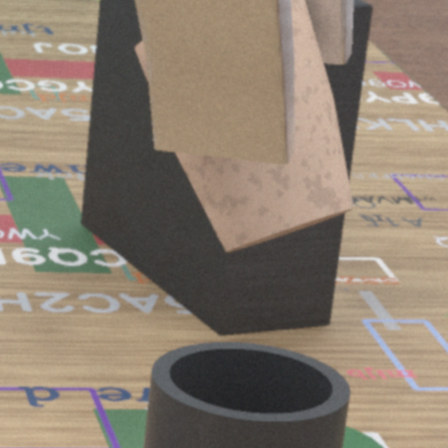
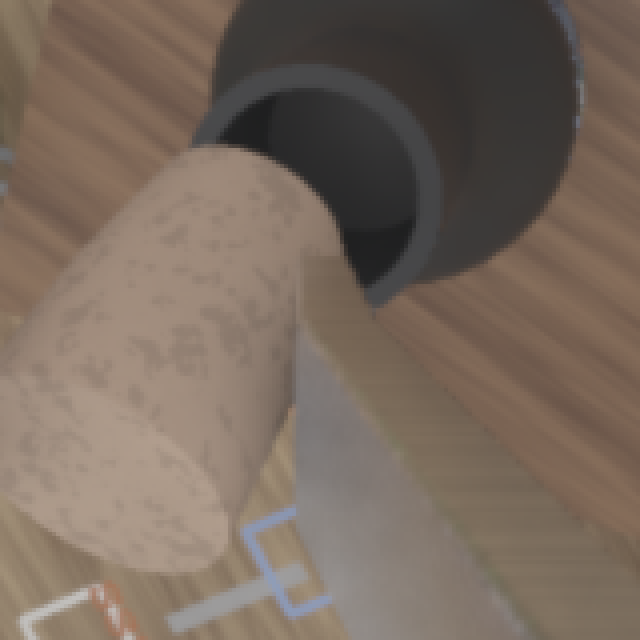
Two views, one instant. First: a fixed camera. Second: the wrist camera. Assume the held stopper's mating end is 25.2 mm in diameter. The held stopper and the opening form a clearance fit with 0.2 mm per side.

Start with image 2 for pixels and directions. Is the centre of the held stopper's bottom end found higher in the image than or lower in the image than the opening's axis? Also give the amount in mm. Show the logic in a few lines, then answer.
Leading end at (248, 222), opening at (310, 195)
Gap along the axis ≈ 24.9 mm
Pushed straight in, it lands at (299, 171)
Its miss has a component of 24.2 px toward the top of the picture
Scale that way ≈ 8.33 px/mm
Offset = 24.2 / 8.33 = 2.9 mm
So: 2.9 mm higher

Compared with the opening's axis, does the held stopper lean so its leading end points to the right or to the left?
right

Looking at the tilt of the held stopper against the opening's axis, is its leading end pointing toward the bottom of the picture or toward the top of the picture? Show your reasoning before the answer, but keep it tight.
Leading end at (248, 222)
30 mm back along its center line: (111, 445)
If it were straight, that would be at (164, 308)
The difference has a component of 160.4 px toward the bottom of the picture
At about 10.88 px/mm, that's 160.4 / 10.88 = 14.7 mm
Its rear end leans asin(14.7 / 30) = 29° that way, so its leading end points toward the top of the picture
So: up
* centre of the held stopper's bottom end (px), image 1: (289, 230)
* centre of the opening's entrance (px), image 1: (250, 380)
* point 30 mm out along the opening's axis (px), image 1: (273, 197)
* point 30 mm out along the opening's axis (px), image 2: (249, 264)
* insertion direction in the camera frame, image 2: [0.22, -0.23, 0.95]
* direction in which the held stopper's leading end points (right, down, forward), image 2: [0.40, -0.66, 0.64]
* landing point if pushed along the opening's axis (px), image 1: (270, 380)
